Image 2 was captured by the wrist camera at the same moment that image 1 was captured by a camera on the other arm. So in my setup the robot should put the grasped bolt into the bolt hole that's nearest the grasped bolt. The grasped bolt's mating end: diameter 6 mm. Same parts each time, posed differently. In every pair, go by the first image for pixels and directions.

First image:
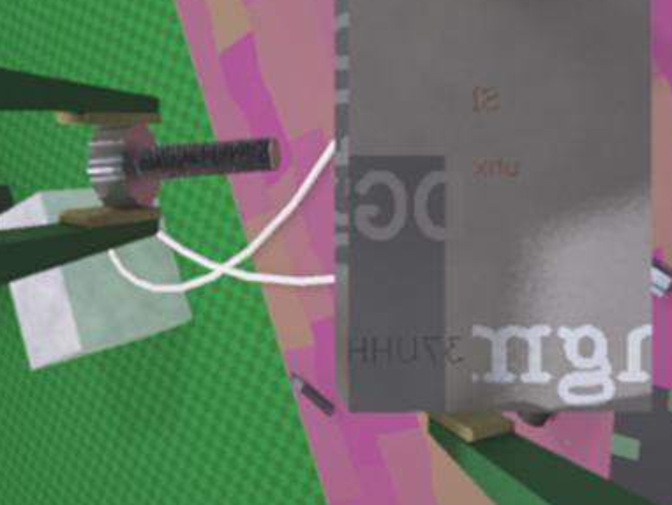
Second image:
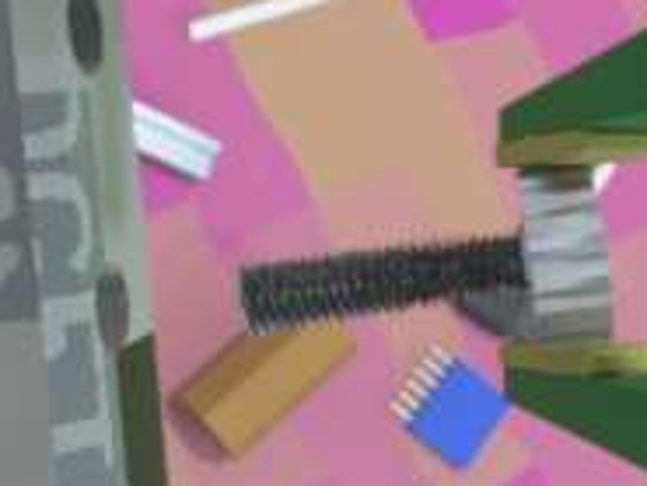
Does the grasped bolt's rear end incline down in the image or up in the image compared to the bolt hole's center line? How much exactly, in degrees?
Down, 4°
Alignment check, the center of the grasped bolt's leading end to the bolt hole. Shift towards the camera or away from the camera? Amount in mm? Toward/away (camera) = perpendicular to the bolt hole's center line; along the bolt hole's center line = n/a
Towards, 1 mm
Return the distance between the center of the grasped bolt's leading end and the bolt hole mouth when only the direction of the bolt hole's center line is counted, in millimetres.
10 mm

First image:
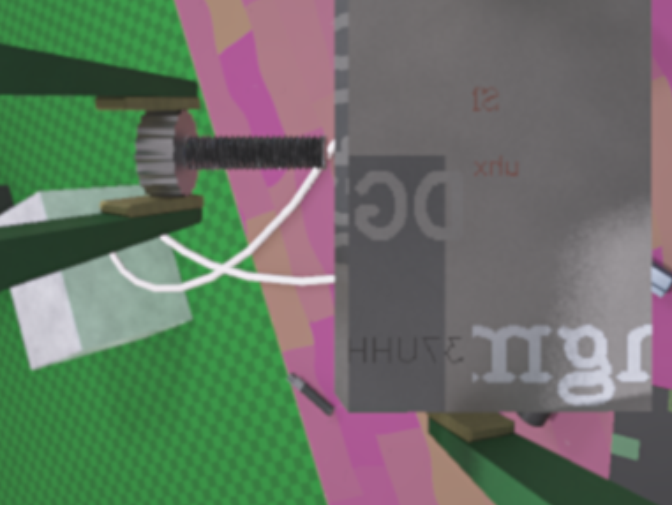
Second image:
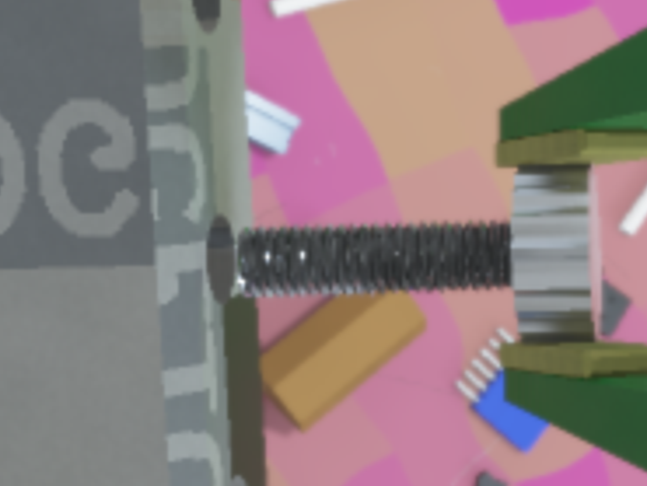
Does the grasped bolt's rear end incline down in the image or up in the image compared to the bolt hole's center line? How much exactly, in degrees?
0°
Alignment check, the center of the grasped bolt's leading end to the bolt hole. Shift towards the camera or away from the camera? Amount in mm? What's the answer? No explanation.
0 mm
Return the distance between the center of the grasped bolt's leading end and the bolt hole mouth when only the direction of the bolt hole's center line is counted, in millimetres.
2 mm

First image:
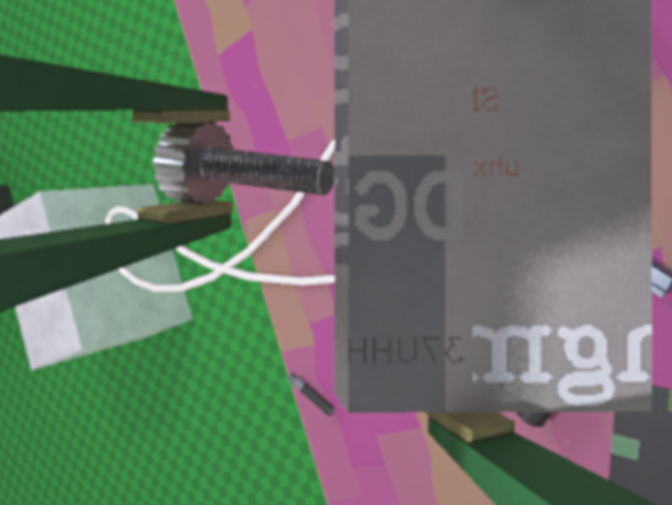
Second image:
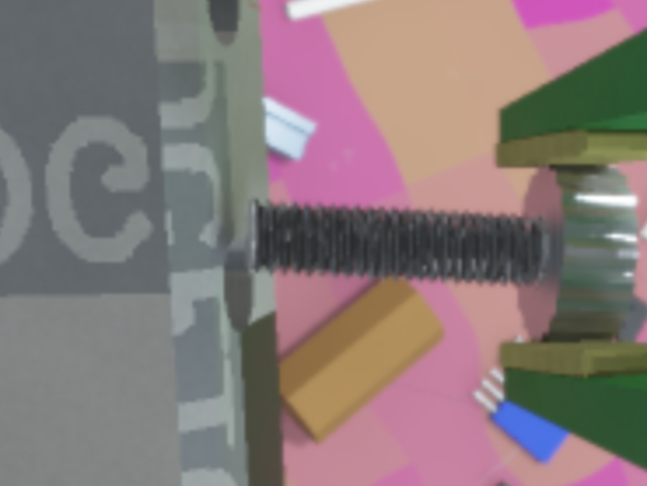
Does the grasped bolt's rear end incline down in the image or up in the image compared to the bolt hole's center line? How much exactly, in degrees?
Up, 6°
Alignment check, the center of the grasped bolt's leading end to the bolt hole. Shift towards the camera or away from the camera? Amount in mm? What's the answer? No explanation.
Away, 2 mm
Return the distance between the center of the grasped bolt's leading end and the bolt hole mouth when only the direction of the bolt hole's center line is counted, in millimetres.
2 mm

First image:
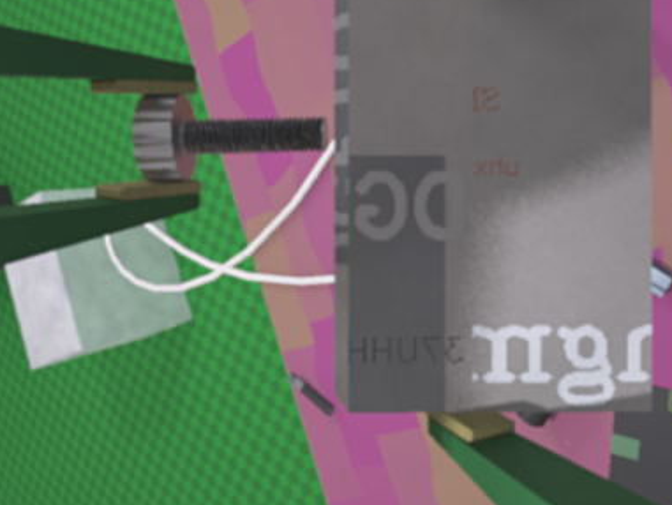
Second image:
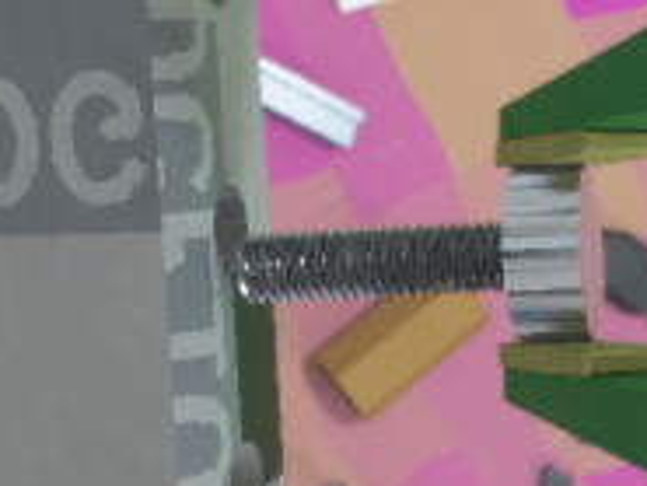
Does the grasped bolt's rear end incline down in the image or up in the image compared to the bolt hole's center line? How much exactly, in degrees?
Down, 1°
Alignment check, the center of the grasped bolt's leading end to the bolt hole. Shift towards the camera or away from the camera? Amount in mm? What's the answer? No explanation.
Away, 1 mm
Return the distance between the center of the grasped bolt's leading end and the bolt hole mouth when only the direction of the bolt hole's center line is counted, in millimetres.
2 mm
